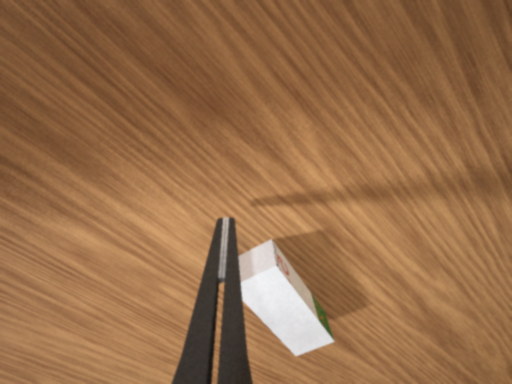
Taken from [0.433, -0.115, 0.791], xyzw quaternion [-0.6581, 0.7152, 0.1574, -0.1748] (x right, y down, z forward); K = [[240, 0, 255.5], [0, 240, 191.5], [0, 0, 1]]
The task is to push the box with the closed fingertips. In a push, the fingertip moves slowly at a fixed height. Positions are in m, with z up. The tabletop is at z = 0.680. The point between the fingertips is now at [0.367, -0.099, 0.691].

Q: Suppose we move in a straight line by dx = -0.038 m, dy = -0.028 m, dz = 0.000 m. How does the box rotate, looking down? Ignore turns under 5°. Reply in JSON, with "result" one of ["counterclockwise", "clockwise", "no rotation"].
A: {"result": "clockwise"}

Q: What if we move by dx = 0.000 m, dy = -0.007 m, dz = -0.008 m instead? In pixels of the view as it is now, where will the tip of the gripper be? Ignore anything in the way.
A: [239, 210]

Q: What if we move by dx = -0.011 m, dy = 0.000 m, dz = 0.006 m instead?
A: [228, 245]

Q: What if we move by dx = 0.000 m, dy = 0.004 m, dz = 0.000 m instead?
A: [218, 220]

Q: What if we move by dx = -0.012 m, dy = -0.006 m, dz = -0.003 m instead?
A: [240, 234]
